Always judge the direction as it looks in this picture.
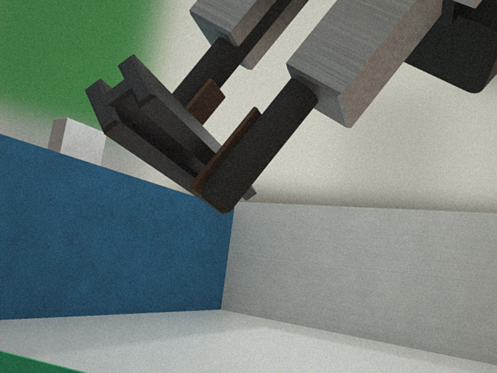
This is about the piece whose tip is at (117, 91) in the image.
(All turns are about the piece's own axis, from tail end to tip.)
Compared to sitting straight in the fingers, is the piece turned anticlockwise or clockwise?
clockwise
